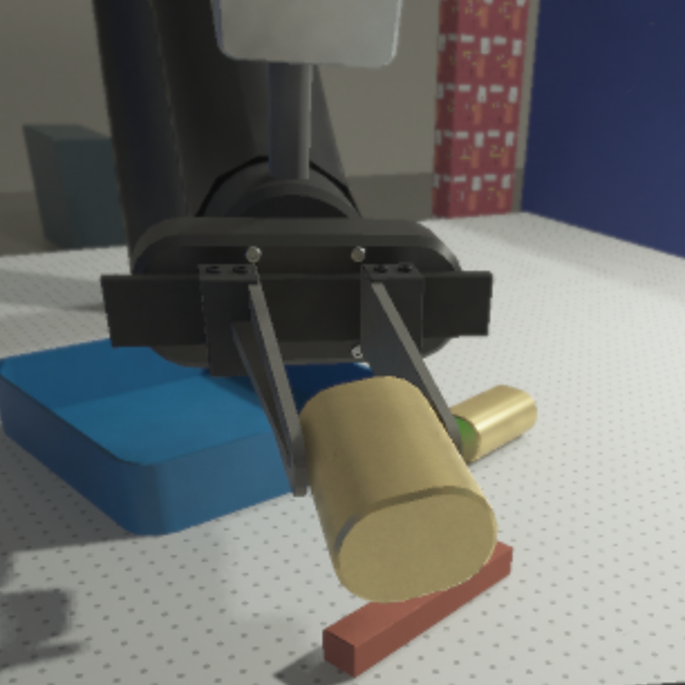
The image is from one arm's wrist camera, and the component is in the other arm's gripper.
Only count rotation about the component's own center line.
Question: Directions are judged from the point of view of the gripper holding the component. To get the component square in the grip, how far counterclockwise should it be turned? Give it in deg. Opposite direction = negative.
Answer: 10
